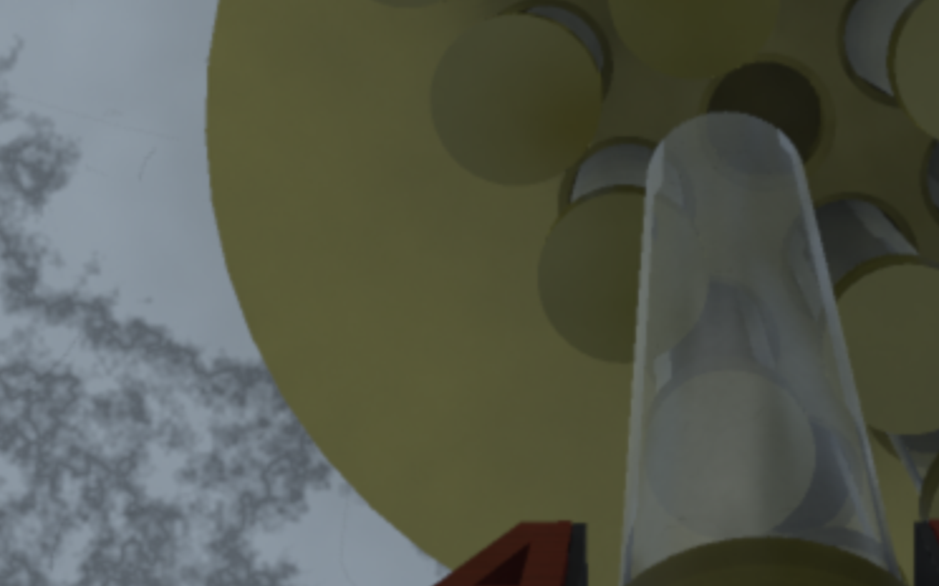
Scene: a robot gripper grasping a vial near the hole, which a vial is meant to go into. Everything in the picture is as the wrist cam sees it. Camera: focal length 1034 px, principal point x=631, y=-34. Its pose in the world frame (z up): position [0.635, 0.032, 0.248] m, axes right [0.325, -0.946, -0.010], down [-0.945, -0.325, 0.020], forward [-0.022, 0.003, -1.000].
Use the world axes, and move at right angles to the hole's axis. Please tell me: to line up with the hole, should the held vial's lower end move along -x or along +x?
+x

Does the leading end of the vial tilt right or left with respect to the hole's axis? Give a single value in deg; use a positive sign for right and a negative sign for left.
2

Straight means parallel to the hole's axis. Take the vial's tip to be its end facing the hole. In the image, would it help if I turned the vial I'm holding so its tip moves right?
No

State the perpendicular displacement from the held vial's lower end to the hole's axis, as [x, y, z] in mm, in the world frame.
[2.6, -12.8, 0.0]

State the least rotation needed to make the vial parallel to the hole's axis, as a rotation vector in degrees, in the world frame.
[-3, 15, 0]

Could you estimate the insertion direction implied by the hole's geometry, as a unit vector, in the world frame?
[0.00, 0.00, -1.00]

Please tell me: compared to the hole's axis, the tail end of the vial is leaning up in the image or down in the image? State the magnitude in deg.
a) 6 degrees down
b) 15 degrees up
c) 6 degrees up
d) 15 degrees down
d

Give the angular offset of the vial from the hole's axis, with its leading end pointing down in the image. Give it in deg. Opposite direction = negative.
-15

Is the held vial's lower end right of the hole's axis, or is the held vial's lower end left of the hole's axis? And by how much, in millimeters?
left, 13.0 mm

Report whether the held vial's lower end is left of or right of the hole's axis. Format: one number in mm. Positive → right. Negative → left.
-13.0

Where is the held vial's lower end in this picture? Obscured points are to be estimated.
x=725, y=181

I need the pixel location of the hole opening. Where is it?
x=766, y=122

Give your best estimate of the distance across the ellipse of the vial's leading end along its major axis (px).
141 px

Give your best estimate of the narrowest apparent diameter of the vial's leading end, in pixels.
126 px

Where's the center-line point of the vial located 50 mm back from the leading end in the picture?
x=745, y=432

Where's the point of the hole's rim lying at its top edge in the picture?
x=766, y=62

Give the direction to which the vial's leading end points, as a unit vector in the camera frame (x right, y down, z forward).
[0.05, -0.28, 0.96]

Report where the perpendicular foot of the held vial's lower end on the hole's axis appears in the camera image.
x=816, y=193

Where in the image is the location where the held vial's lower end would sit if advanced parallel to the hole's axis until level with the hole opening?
x=701, y=113

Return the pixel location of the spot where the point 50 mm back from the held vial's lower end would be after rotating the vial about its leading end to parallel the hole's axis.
x=768, y=302
